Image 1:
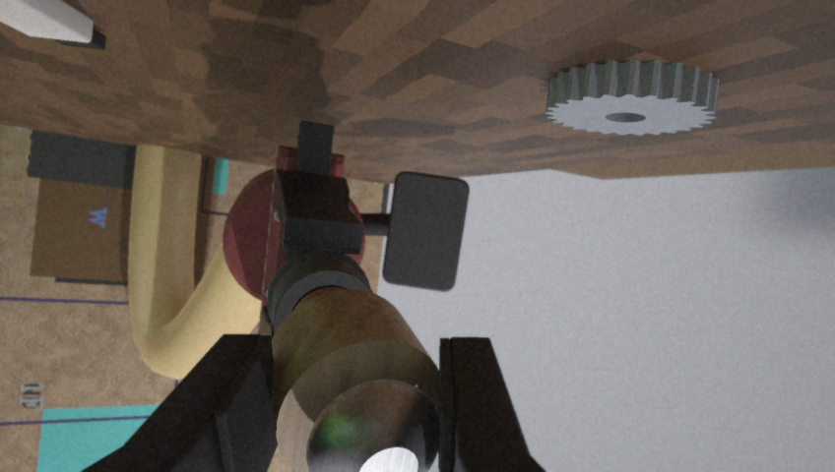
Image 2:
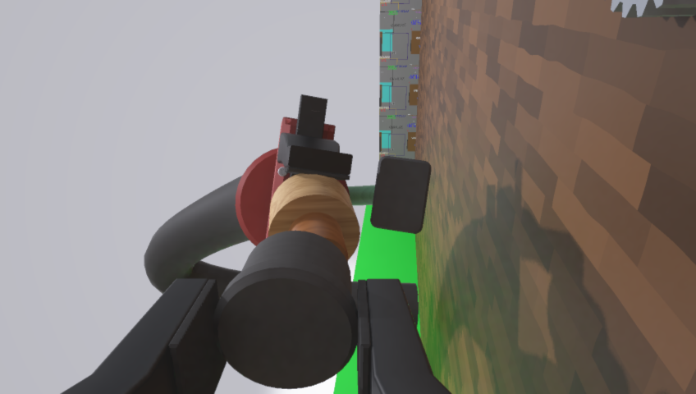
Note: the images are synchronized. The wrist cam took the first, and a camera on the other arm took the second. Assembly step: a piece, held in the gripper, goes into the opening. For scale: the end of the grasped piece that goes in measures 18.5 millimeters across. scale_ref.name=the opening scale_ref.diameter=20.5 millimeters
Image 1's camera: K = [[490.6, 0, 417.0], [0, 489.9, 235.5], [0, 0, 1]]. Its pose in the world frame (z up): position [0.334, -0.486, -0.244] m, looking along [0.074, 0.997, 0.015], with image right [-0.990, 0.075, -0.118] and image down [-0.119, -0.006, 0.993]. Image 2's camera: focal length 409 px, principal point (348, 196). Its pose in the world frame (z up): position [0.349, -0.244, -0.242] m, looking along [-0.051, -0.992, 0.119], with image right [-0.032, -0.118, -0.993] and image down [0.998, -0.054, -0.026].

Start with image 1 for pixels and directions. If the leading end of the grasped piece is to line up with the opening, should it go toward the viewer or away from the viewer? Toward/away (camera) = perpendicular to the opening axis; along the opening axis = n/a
Away
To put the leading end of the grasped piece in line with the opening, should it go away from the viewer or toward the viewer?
Away
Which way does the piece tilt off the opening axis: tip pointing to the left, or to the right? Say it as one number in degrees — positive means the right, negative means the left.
-1
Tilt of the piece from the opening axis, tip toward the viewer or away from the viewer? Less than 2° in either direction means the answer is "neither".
Toward
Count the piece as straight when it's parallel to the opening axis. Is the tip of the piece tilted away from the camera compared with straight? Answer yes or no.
no
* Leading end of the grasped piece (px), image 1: (328, 320)
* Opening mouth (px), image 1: (328, 320)
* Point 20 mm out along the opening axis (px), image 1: (338, 349)
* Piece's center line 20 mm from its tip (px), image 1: (345, 364)
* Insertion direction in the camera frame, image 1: [-0.29, -0.17, 0.94]
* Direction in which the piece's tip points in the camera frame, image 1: [-0.34, -0.32, 0.88]
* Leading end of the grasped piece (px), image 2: (318, 262)
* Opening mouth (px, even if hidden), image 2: (297, 278)
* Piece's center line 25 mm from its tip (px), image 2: (313, 224)
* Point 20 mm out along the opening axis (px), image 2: (305, 246)
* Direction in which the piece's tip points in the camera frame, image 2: [0.14, 0.40, -0.90]
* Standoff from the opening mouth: 13.2 mm
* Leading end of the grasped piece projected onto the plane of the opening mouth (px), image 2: (315, 285)
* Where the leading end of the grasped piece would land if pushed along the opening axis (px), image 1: (322, 303)
